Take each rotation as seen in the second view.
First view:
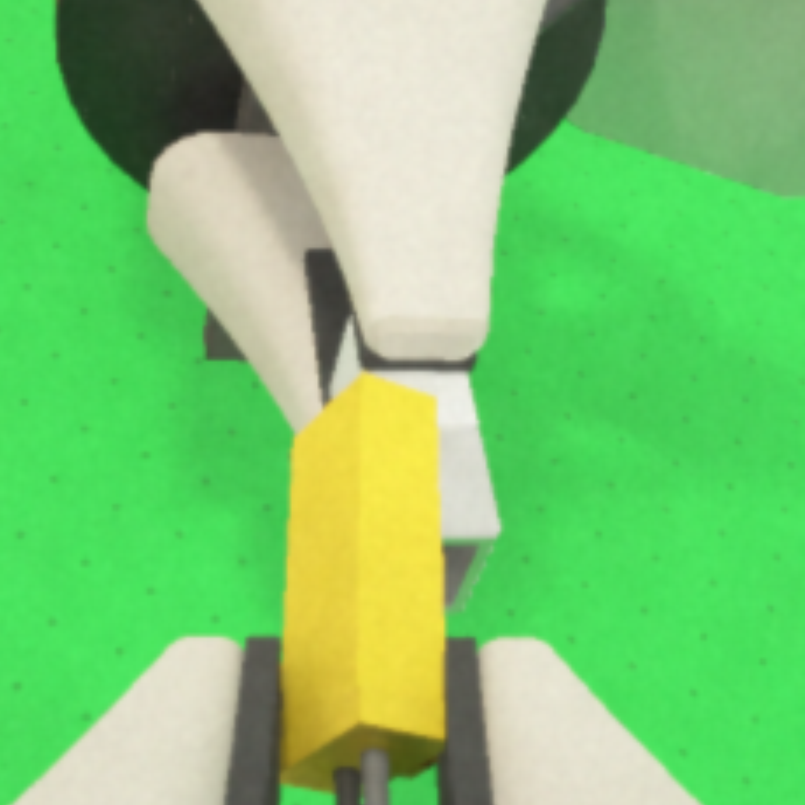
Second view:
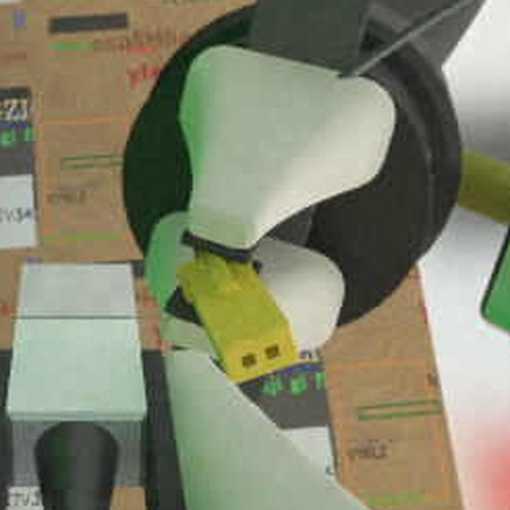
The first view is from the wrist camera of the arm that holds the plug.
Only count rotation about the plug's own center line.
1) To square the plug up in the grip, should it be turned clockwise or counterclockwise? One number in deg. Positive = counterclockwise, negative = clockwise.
-29

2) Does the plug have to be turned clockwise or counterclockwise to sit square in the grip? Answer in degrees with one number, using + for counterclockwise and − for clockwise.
-29
